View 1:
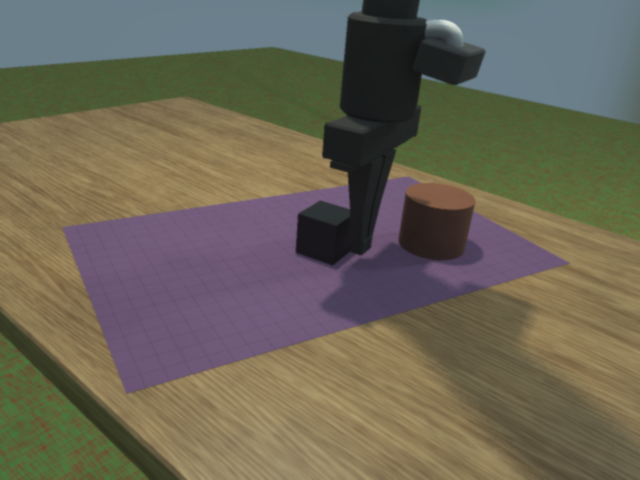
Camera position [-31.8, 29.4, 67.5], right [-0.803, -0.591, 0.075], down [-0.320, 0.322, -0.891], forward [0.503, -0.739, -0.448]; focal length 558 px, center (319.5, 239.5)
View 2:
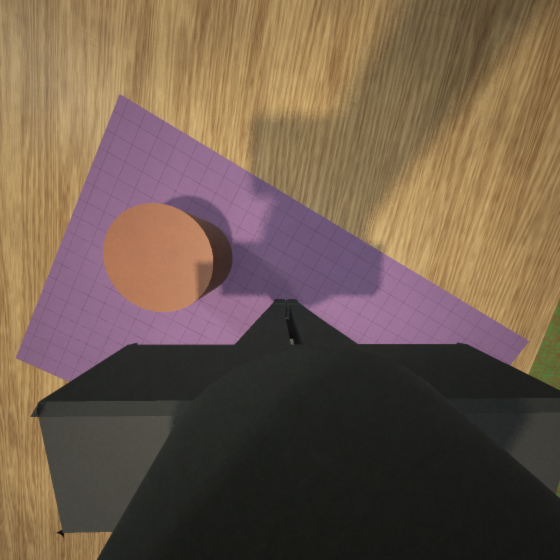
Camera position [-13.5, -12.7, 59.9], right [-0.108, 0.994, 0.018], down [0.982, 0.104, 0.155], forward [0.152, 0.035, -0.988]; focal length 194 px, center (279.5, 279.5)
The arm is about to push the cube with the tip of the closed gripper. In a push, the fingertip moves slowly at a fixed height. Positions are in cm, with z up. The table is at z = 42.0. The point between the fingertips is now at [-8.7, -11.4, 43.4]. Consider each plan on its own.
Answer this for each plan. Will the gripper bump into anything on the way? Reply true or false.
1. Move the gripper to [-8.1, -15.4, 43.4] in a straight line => false
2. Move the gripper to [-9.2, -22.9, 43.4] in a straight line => true
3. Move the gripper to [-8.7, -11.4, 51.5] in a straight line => false
